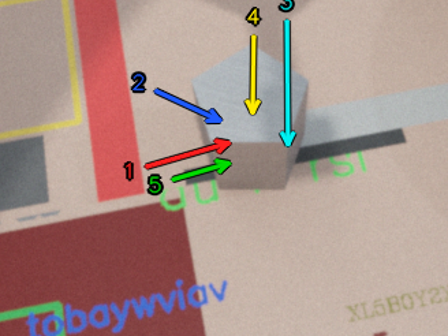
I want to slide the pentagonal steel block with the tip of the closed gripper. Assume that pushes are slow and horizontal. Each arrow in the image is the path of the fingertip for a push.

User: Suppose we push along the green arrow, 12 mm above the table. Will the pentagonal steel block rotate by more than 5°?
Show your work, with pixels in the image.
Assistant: The push goes from [173, 179] to [228, 163].
In the image, it goes mostly right.
The center of mass is at [251, 124]. Projected to the push's height, it's at [252, 136].
The push's line passes below the center of mass.
Pushing right, below the center of mass, turns it counterclockwise.
Answer: Yes.
